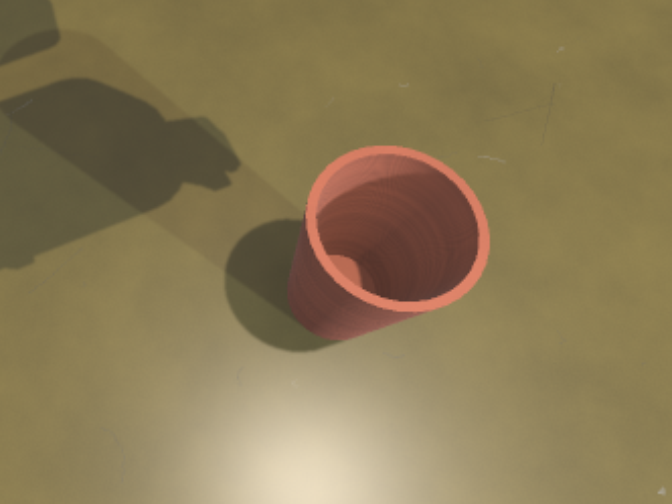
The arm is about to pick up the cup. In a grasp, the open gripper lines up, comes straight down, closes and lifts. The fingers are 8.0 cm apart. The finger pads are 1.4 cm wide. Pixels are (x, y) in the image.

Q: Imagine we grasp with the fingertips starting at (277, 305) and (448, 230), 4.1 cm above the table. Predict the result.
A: It's held firmly, and lifts cleanly.
